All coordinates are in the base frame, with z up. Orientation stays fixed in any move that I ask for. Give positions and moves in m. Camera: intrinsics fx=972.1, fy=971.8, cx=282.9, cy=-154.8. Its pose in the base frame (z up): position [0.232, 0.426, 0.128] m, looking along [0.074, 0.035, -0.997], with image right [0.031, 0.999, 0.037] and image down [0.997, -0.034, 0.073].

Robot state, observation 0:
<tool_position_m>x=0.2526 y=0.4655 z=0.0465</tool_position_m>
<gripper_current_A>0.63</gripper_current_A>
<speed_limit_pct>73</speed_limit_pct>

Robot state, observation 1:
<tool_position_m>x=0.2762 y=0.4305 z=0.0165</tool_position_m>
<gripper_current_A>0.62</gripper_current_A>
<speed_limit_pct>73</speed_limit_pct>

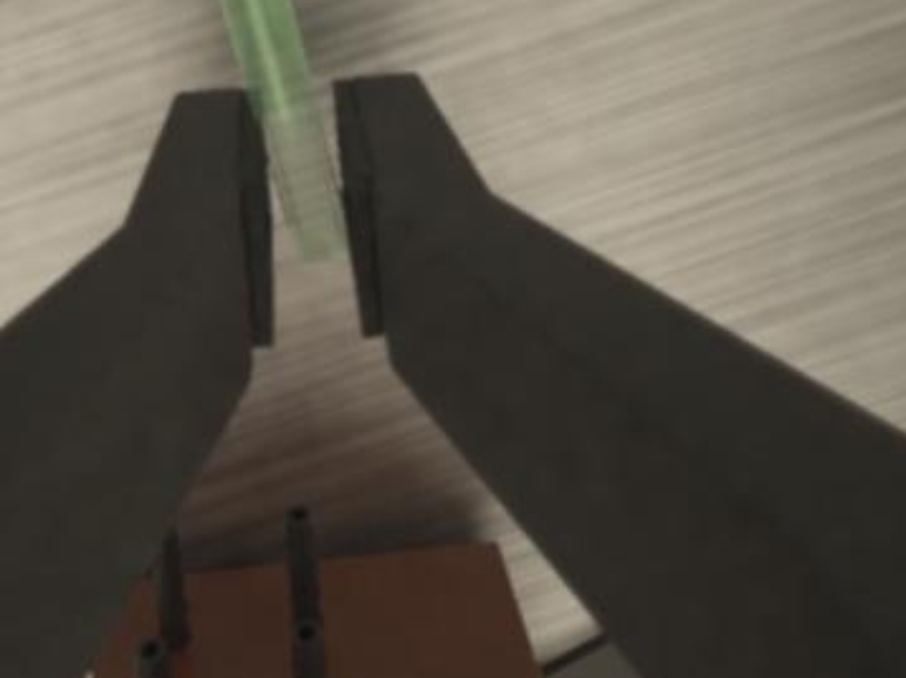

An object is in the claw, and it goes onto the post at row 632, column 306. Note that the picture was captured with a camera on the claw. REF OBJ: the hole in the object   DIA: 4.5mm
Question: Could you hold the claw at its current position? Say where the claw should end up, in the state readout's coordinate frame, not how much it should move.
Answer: x=0.2762 y=0.4305 z=0.0165

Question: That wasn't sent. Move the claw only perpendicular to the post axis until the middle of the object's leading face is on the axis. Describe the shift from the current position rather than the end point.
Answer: x=0.0003 y=-0.0055 z=0.0079

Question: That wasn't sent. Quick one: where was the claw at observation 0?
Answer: x=0.2526 y=0.4655 z=0.0465

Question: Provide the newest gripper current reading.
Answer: 0.62 A
